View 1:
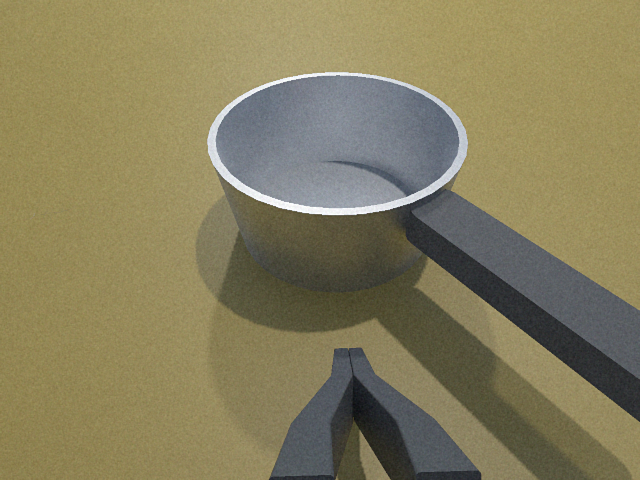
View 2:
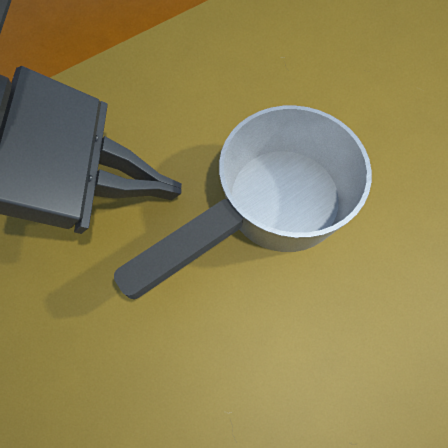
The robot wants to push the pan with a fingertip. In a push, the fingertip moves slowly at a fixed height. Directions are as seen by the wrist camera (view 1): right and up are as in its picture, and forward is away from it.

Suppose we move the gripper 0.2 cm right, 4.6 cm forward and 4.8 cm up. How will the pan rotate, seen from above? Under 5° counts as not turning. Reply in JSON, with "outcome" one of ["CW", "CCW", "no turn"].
{"outcome": "no turn"}

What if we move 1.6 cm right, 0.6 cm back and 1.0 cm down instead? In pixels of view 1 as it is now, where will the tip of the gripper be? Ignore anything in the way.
(396, 401)

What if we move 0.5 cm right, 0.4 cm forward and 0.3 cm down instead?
(361, 373)

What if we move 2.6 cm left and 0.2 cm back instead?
(277, 370)

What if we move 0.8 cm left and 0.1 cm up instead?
(325, 367)

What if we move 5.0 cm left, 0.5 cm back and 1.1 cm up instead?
(208, 341)
